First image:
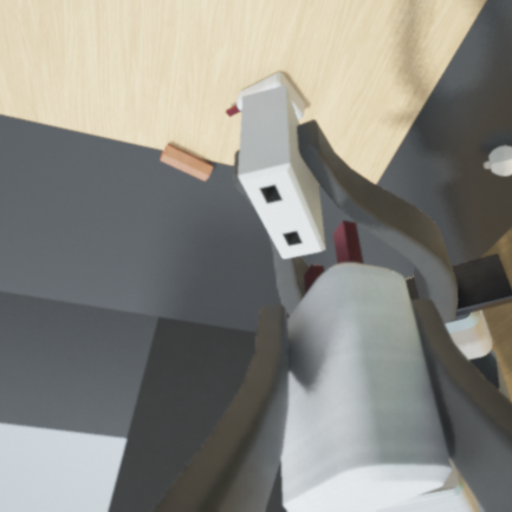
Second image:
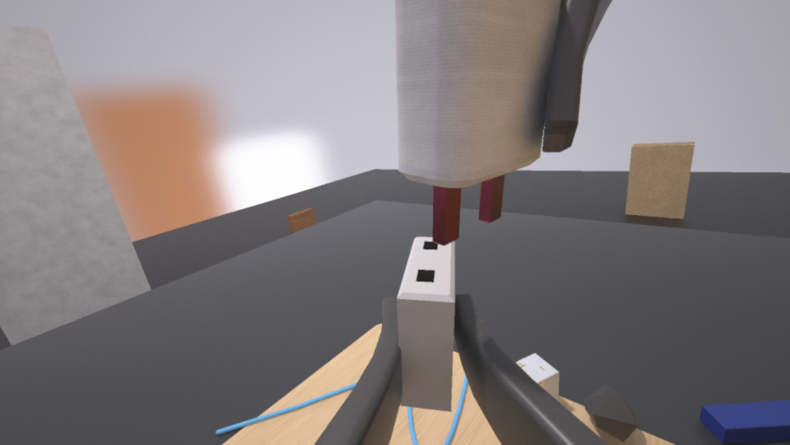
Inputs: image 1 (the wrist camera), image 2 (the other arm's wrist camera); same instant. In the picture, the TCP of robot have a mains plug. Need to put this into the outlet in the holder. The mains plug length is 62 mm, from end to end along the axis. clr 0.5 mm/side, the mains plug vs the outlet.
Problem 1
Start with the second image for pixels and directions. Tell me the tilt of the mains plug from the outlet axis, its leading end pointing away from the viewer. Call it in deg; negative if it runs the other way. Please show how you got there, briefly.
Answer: Leading end at (469, 229)
50 mm back along its center line: (481, 33)
If it were straight, that would be at (478, 34)
The difference has a component of 1.4 px toward the viewer
At about 0.9 px/mm, that's 1.4 / 0.9 = 1.6 mm
Its tail end leans asin(1.6 / 50) = 2° that way, so its leading end points away from the viewer
Final answer: 2
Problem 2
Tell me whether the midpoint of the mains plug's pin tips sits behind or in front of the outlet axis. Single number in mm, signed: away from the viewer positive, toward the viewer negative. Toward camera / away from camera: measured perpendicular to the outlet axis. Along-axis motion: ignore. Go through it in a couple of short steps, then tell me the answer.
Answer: The second image: leading end at (469, 229), outlet at (428, 259)
The first image: leading end at (328, 249), outlet at (282, 217)
Let g be the gap along the axis, d the offset away from the second image's camera, and s the offset to the right in the second image
s ≈ 12.0 mm
In the second image it looks 8.6 mm out along the axis: 0.9 g + 0.43 d - 0.03 s = 8.6
In the first image it looks 9.5 mm out along the axis: 0.77 g - 0.62 d - 0.18 s = 9.5
Solving: g = 11.9 mm, d = -4.0 mm
Final answer: -4.0
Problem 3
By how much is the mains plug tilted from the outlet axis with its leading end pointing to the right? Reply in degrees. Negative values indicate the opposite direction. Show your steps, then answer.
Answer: Leading end at (469, 229)
50 mm back along its center line: (481, 33)
If it were straight, that would be at (478, 34)
The difference has a component of 2.2 px to the right
At about 4.34 px/mm, that's 2.2 / 4.34 = 0.5 mm
Its tail end leans asin(0.5 / 50) = 1° that way, so its leading end points to the left
Final answer: -1
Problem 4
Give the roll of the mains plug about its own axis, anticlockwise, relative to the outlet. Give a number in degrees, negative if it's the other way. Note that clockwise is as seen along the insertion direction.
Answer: -37
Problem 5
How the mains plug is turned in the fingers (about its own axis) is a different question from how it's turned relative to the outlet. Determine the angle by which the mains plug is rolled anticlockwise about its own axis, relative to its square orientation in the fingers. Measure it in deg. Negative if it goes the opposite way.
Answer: -23
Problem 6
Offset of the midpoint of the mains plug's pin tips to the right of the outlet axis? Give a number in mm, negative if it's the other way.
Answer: 12.0
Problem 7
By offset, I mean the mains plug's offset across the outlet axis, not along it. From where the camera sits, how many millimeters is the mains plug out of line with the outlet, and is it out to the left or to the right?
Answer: 12.0 mm, to the right
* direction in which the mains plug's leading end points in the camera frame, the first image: [-0.06, -0.75, 0.66]
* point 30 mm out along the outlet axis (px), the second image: (428, 164)
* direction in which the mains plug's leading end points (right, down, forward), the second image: [0.03, 0.93, 0.36]
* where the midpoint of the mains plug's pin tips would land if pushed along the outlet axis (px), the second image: (467, 266)
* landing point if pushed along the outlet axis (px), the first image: (324, 217)
